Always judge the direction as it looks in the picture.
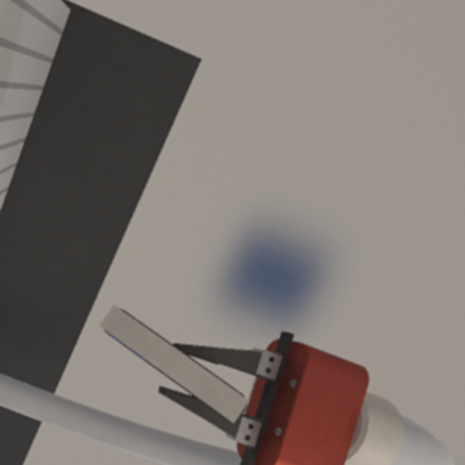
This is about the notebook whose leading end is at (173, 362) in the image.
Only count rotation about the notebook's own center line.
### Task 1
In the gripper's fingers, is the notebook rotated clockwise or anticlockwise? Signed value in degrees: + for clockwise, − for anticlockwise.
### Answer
17
